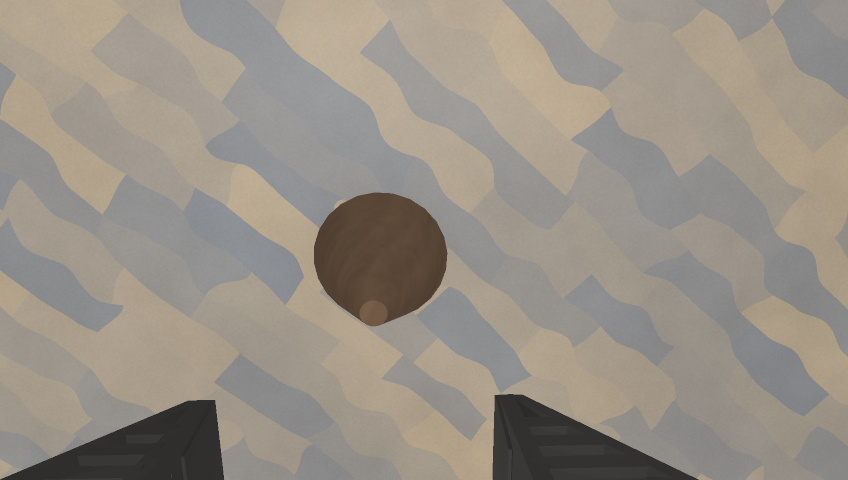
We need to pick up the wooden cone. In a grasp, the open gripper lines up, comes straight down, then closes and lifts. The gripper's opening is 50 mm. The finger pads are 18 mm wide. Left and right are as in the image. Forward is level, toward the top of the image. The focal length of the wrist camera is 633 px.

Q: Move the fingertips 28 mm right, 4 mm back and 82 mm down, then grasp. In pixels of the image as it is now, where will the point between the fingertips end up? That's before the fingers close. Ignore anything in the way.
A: (468, 293)

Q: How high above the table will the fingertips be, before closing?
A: 30 mm

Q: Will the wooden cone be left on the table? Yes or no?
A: Yes

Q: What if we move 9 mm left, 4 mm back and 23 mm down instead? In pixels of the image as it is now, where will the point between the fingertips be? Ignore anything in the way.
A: (326, 393)

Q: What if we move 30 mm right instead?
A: (521, 437)

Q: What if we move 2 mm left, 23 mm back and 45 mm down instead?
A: (365, 412)

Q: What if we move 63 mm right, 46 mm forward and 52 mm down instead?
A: (624, 147)

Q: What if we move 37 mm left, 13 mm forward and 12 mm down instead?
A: (171, 346)

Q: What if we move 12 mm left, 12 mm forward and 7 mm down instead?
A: (297, 364)

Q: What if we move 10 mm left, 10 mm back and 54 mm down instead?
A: (336, 356)
